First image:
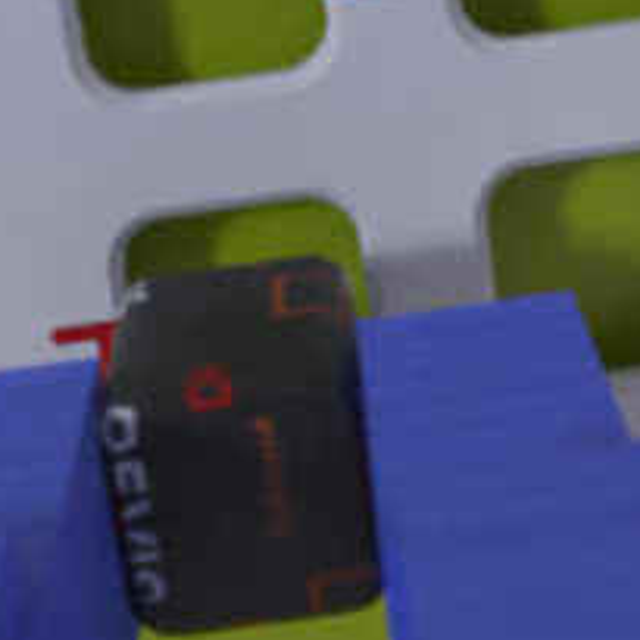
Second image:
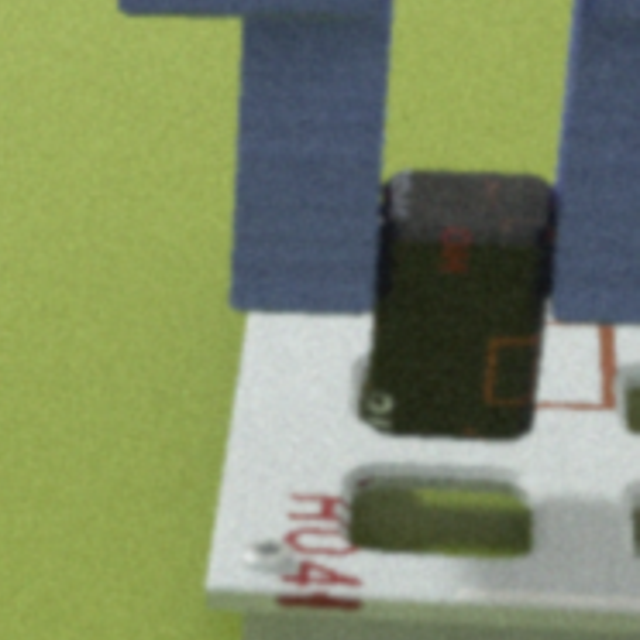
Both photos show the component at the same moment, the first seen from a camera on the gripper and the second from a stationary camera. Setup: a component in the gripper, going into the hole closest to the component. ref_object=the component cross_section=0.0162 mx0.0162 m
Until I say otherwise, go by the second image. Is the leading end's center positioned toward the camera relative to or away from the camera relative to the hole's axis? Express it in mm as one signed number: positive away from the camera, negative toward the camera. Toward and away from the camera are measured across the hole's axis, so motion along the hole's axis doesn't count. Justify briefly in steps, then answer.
The second image: leading end at (448, 408), hole at (440, 509)
The first image: leading end at (246, 368), hole at (251, 323)
Let g be the gap along the axis, d the offset away from the second image's camera, and s the offset to the right in the second image
s ≈ -0.1 mm
In the second image it looks 10.1 mm out along the axis: 0.88 g + 0.47 d = 10.1
In the first image it looks 3.2 mm out along the axis: 0.37 g - 0.92 d - 0.14 s = 3.2
Solving: g = 11.0 mm, d = 0.9 mm
Final answer: 0.9
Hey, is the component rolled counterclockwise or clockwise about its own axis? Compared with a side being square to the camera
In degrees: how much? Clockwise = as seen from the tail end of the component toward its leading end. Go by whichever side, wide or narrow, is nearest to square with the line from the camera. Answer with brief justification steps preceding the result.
Across its leading end, its midline runs from (374, 404) to (523, 411)
Square to the camera, that would run from (374, 403) to (523, 412)
So it's rolled about 2° counterclockwise
Final answer: 2° counterclockwise
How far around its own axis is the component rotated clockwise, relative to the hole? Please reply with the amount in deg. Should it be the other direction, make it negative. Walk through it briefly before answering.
Across its leading end, its midline runs from (374, 404) to (523, 411)
Matched to the hole, that would run from (374, 404) to (523, 411)
So it's rolled about 0°
Final answer: 0
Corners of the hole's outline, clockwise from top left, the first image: (113, 228), (353, 194), (385, 415), (153, 447)
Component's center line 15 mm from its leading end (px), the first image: (246, 461)
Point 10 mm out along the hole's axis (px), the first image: (249, 375)
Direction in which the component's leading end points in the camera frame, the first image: [-0.01, -0.29, 0.96]
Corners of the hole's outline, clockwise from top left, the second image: (352, 464), (533, 472), (534, 556), (345, 546)
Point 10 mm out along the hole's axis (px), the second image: (448, 420)
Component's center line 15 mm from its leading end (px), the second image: (462, 269)
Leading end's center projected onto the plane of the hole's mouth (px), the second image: (440, 504)
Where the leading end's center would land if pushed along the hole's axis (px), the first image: (248, 312)
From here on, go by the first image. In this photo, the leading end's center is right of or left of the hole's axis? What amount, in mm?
0.2 mm left
